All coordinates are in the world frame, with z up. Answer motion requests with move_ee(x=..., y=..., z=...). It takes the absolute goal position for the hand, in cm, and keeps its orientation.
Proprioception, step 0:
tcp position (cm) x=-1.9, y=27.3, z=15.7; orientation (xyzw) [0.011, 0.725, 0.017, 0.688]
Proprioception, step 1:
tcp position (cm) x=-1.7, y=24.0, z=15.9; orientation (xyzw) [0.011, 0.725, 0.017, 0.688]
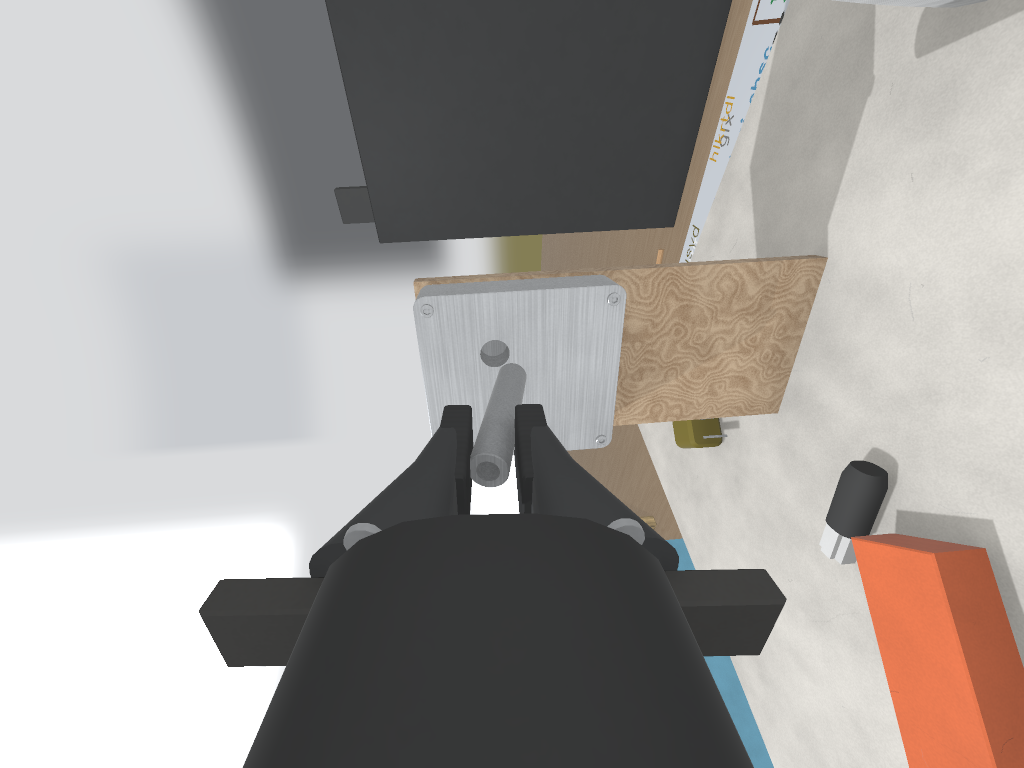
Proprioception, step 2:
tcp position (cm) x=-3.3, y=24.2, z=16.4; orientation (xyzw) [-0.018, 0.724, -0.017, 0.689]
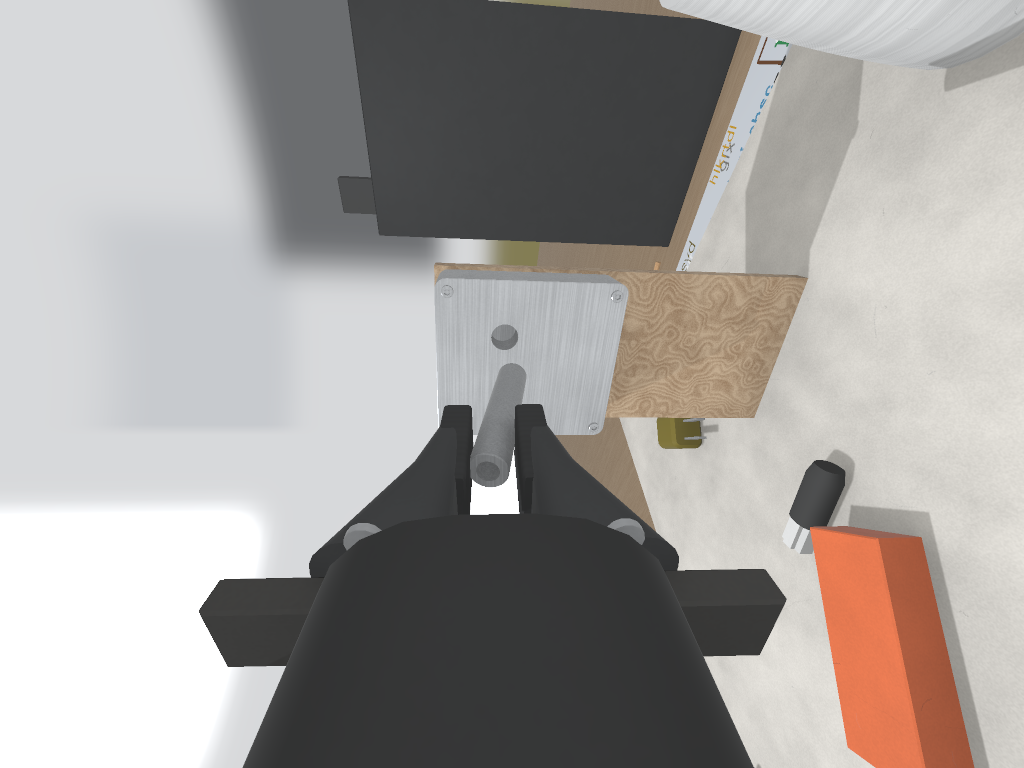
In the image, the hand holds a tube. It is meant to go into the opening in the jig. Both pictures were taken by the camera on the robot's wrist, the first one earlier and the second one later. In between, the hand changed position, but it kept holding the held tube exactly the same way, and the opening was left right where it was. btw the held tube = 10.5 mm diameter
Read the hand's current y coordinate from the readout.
24.2 cm
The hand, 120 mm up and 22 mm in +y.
move_ee(x=-3.3, y=26.4, z=28.4)
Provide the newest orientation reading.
[-0.018, 0.724, -0.017, 0.689]
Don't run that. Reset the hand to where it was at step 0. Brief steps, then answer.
Now at x=-3.3, y=24.2, z=16.4
Move by x=1.4, y=3.1, z=-0.7
x: -3.3 + 1.4 = -1.9
y: 24.2 + 3.1 = 27.3
z: 16.4 - 0.7 = 15.7
So: move_ee(x=-1.9, y=27.3, z=15.7)
